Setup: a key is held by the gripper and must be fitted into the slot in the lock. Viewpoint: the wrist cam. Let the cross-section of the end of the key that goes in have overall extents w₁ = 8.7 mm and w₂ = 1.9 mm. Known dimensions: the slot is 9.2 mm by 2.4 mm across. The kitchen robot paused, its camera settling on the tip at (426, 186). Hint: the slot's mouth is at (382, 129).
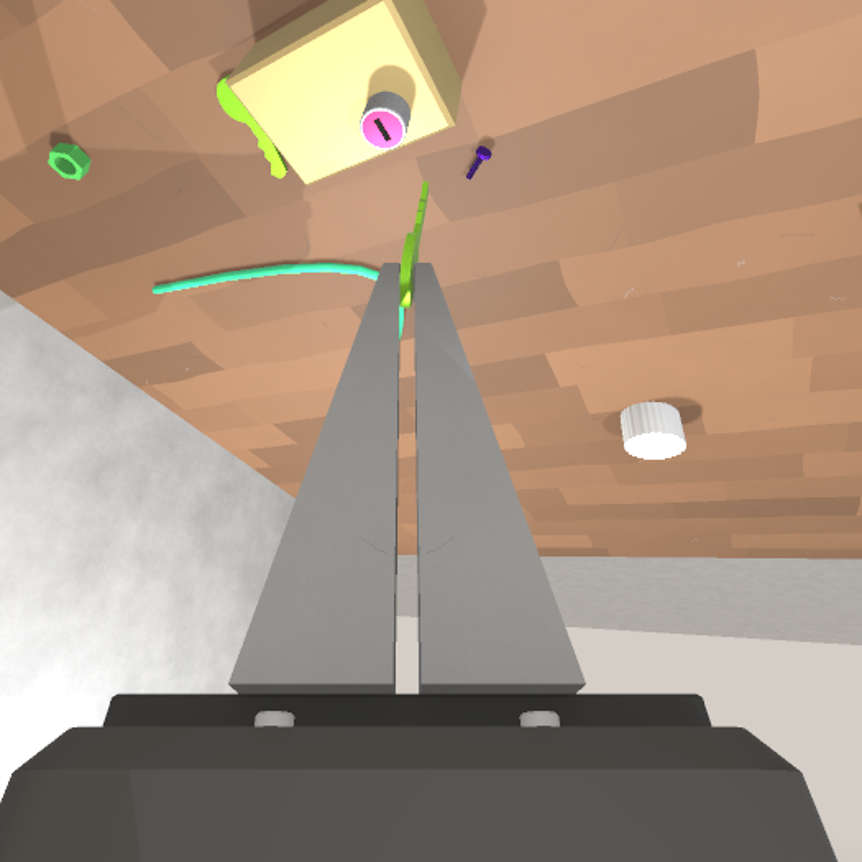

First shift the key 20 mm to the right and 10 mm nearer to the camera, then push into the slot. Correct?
Not yet. That move goes the wrong way. Roll the key 28.5° anticlockwise, as seen from its rear end. Move the key 20 mm to the left and 10 mm nearer to the camera. Then push it straight in.
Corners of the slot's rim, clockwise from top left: (373, 120), (378, 117), (391, 139), (386, 141)
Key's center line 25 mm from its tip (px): (417, 232)
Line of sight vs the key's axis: 37.0°
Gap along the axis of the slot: 11 mm
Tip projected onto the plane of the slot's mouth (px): (429, 168)
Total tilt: 0.0°
